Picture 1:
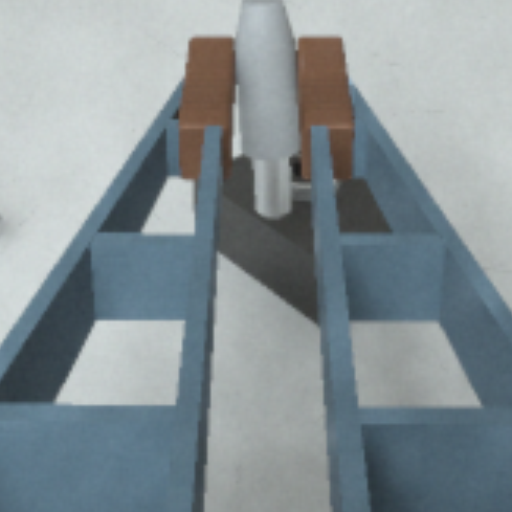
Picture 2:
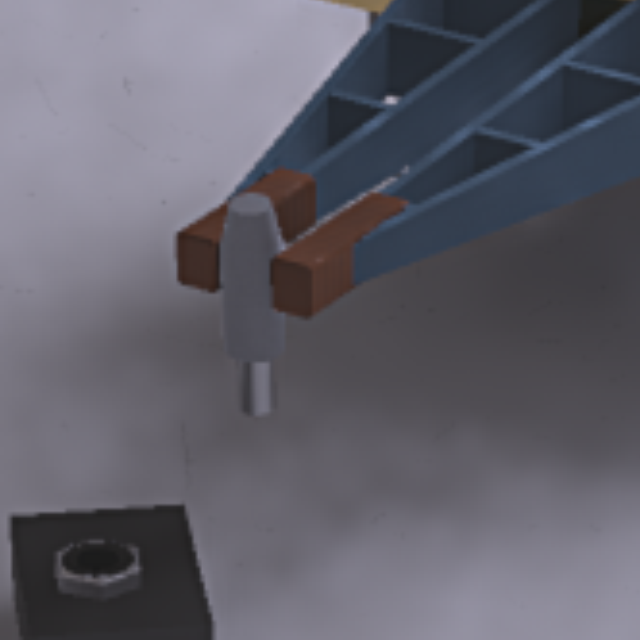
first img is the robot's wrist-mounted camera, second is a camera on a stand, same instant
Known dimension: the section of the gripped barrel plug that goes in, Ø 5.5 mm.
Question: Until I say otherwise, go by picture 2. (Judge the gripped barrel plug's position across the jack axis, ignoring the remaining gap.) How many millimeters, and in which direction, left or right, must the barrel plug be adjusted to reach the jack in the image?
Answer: 23.3 mm, left

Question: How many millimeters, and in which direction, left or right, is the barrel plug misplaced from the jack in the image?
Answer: 23.3 mm, right

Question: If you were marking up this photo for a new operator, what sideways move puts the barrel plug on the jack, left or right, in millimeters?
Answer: Left, 23.3 mm

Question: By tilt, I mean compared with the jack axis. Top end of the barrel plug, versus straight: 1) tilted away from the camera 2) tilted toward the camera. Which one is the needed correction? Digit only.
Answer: 1

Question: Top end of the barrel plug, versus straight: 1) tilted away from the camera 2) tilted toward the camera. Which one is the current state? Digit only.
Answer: 2

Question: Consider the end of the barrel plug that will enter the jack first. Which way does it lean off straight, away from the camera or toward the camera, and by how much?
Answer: Away from the camera, 6°

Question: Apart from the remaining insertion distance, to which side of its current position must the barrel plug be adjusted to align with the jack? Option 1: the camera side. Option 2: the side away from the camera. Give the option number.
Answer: 1

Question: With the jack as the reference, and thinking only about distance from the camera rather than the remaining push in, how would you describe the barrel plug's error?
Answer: Further from the camera than the target

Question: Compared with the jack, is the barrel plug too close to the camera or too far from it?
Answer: Too far
